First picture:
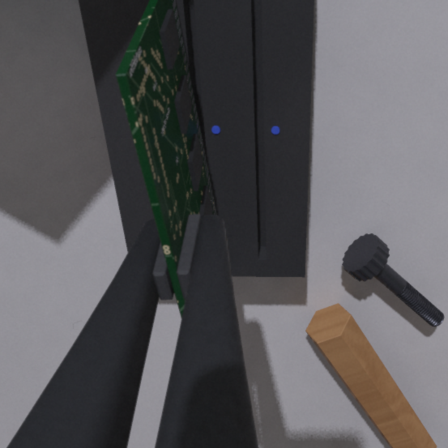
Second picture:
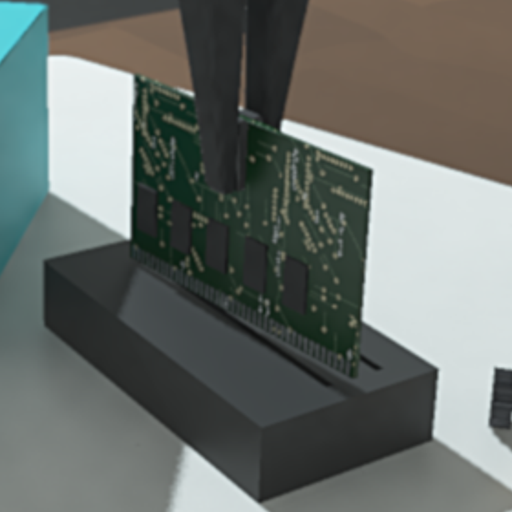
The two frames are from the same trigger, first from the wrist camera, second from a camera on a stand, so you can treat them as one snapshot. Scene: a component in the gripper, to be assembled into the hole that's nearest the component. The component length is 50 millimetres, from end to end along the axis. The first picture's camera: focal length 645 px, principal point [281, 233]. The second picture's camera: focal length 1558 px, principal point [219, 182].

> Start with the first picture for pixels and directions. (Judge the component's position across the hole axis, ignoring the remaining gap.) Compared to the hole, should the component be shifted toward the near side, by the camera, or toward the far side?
Toward the near side, 4 mm.

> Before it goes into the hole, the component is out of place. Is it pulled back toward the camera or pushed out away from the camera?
Pushed out

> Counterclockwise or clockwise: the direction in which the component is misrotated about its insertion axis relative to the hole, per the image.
counterclockwise

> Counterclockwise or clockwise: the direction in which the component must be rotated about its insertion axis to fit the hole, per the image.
clockwise

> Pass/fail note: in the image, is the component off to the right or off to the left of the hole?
Off to the right

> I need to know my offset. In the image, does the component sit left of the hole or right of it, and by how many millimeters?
Right of it, 1 mm
